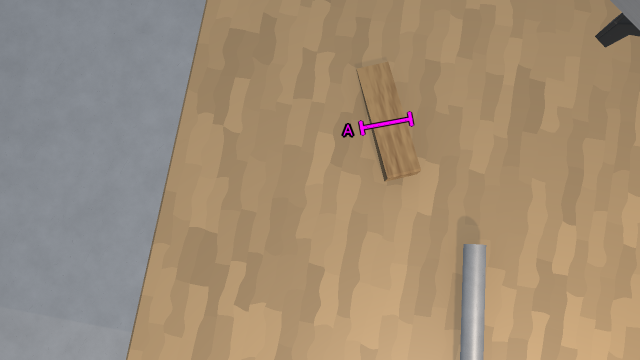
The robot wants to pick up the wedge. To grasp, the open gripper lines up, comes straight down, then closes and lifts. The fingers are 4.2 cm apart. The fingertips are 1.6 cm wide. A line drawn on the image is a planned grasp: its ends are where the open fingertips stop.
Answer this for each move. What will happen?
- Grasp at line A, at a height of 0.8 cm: It's held firmly, and lifts cleanly.
